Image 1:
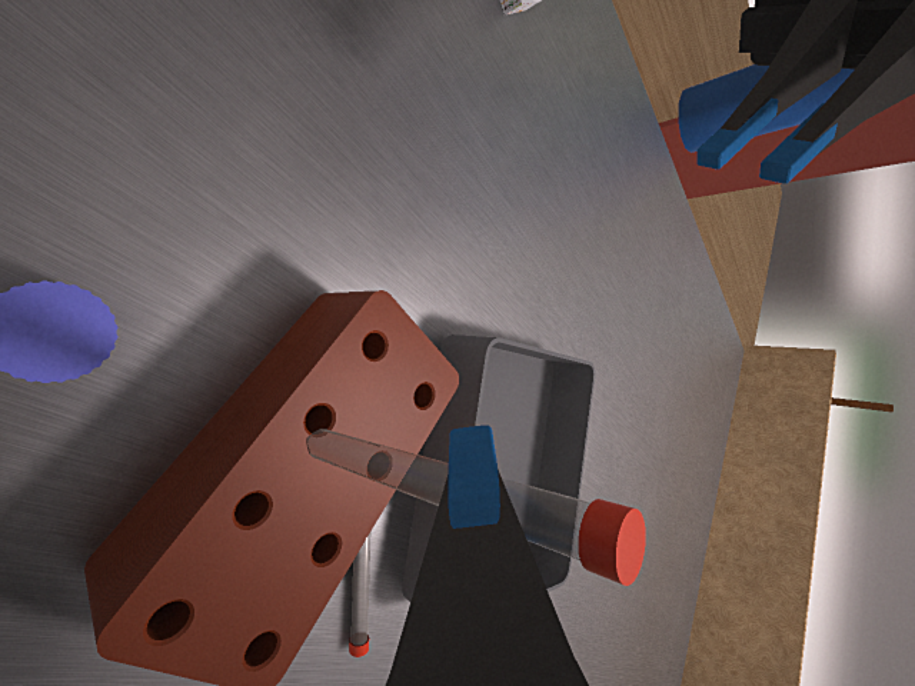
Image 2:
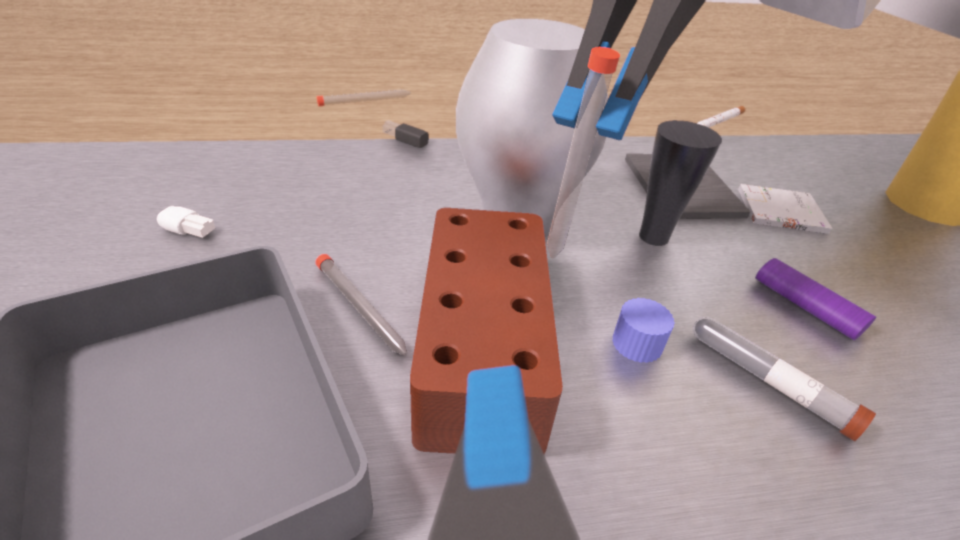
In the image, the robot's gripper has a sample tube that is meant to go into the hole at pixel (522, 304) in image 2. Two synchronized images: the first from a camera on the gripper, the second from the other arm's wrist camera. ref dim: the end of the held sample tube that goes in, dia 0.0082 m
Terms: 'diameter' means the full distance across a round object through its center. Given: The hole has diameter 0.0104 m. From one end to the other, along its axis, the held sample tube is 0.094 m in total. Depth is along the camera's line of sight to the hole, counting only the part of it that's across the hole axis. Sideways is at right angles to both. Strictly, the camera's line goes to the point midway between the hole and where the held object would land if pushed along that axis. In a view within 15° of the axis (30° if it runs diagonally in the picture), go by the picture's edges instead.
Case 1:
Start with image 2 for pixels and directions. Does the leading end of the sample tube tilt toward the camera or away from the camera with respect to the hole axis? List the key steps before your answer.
If it were straight, the sample tube would be seen about 53° from end-on
It's seen about 50° from end-on
Its tail end leans 53 - 50 = 3° toward the camera, so its leading end points away from the camera
Final answer: away

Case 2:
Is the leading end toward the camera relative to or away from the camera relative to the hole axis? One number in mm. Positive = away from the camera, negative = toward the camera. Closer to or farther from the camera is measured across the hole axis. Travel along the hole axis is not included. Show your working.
Image 2: leading end at (552, 257), hole at (522, 304)
Image 1: leading end at (309, 439), hole at (320, 420)
Let g be the gap along the axis, d the offset away from image 2's camera, and s the offset to the right in image 2
s ≈ 9.7 mm
In image 2 it looks 23.7 mm out along the axis: 0.74 g + 0.68 d - 0.02 s = 23.7
In image 1 it looks 6.3 mm across the axis (down is positive): 0.92 d - 0.39 s = 6.3
Solving: g = 22.2 mm, d = 11.0 mm
Final answer: +11.0

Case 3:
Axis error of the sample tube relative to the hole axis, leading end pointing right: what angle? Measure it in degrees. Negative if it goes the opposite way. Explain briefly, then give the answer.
Leading end at (552, 257)
50 mm back along its center line: (576, 164)
If it were straight, that would be at (571, 159)
The difference has a component of 5.6 px right
At about 2.52 px/mm, that's 5.6 / 2.52 = 2.2 mm
Its tail end leans asin(2.2 / 50) = 3° that way, so its leading end points left
Final answer: -3

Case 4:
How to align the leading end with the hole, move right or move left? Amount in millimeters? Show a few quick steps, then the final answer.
Leading end at (552, 257), hole at (522, 304)
Gap along the axis ≈ 22.3 mm
Pushed straight in, it lands at (545, 293)
Its miss has a component of 20.3 px right
Scale that way ≈ 2.08 px/mm
Offset = 20.3 / 2.08 = 9.8 mm
Final answer: left, 9.8 mm
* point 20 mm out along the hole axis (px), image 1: (349, 432)
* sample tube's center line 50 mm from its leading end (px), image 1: (420, 476)
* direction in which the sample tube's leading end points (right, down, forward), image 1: [-0.71, 0.02, 0.70]
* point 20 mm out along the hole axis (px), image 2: (528, 271)
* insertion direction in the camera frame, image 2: [-0.07, 0.77, 0.63]
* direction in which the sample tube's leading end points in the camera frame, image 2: [-0.10, 0.73, 0.68]
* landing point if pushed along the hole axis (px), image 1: (278, 424)

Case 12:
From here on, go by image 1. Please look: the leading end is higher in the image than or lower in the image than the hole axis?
lower
